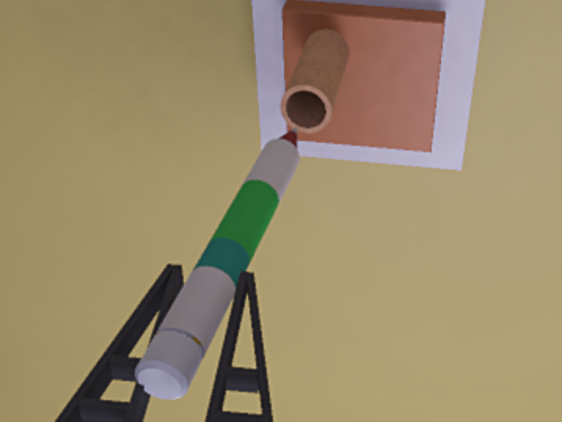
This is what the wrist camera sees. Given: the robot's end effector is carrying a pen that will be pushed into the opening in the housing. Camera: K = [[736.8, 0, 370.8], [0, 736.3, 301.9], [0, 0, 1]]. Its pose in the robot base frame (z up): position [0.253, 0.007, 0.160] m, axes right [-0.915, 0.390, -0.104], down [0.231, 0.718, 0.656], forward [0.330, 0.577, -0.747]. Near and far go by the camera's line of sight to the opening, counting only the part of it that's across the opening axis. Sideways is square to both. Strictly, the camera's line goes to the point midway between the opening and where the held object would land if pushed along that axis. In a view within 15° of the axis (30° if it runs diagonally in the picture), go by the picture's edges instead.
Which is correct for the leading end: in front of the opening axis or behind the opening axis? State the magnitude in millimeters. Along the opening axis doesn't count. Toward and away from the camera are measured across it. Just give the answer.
In front, 1 mm
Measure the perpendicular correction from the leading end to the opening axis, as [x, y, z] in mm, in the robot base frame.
[-0.1, 1.1, 0.0]
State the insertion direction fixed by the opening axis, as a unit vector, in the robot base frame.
[0.00, 0.00, -1.00]
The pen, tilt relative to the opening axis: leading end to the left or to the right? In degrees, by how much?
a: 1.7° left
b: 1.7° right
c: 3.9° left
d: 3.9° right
d
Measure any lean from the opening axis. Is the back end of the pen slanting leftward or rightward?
It slants leftward.
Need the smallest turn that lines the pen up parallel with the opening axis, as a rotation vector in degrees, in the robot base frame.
[-2, -4, 0]
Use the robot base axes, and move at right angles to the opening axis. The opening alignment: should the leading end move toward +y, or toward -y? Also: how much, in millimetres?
+y, 1 mm
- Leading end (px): (295, 129)
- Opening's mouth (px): (305, 109)
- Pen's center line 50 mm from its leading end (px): (241, 230)
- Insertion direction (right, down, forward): [0.10, -0.66, 0.75]
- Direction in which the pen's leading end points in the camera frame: [0.18, -0.65, 0.74]
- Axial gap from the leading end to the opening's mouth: 14 mm
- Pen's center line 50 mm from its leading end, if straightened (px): (256, 232)
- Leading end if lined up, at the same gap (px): (297, 132)
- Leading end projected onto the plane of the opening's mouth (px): (304, 106)
